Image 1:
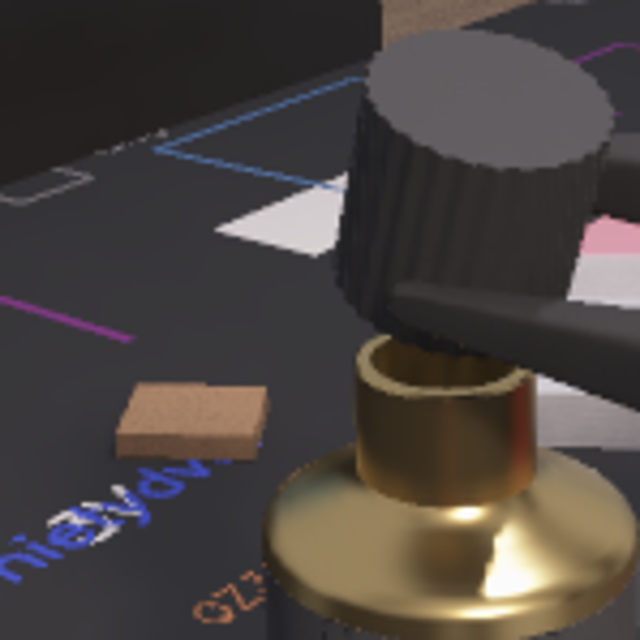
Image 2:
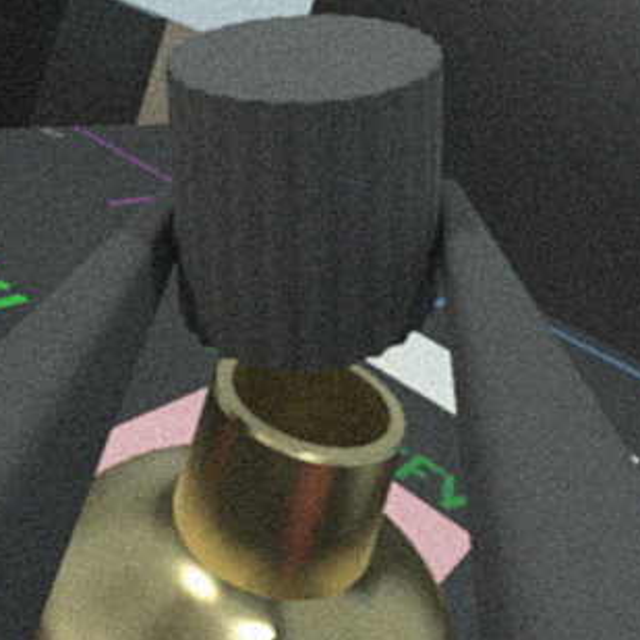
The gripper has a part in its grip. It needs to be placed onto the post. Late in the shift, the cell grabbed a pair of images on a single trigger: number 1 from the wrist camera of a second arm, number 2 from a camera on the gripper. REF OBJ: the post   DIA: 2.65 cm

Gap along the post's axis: 14 mm
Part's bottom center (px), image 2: [310, 284]
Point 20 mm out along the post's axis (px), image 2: [356, 247]
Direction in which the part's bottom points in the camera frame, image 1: [-0.09, 0.83, 0.55]

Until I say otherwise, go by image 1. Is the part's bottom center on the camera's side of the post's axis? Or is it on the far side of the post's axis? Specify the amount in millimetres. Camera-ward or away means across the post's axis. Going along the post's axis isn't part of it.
Camera's side, 4 mm

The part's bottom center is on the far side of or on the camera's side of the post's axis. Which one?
Camera's side
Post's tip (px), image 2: [311, 394]
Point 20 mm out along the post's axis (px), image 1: [441, 228]
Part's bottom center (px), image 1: [448, 278]
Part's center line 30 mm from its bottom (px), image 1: [487, 103]
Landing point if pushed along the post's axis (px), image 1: [450, 371]
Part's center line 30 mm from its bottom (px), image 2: [306, 62]
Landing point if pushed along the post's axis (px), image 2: [278, 388]

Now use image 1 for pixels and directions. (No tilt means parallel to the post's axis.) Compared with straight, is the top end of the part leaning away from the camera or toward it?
Toward

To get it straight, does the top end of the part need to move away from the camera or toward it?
Away
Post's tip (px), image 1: [444, 358]
